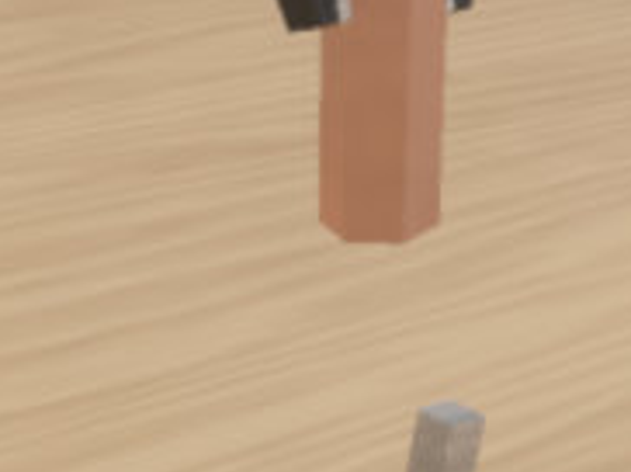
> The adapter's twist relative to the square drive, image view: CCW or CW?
CCW
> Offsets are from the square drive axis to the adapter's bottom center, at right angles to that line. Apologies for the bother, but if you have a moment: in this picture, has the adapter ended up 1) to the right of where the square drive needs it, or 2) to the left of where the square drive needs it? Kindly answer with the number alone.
2
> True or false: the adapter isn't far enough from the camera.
False
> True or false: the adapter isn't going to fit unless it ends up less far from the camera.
True
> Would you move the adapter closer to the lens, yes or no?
Yes
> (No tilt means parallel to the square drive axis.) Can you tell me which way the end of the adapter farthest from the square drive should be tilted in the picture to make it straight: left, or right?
Right
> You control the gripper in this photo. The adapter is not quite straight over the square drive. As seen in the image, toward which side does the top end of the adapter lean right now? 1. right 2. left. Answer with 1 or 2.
2
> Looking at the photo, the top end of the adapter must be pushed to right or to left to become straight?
right
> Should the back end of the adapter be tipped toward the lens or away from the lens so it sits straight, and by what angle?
Away from the lens, 3°
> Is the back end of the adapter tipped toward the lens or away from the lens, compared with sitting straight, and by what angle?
Toward the lens, 3°
